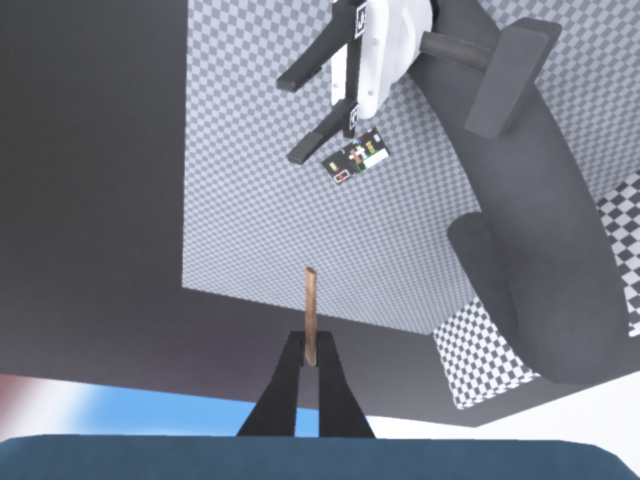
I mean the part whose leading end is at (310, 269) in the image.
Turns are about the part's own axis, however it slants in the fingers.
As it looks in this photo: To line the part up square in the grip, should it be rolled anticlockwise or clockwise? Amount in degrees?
clockwise, 20°
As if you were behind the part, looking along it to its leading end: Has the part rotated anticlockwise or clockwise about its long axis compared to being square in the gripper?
clockwise
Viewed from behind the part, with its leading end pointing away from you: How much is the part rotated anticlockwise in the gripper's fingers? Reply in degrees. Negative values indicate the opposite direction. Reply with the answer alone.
-20
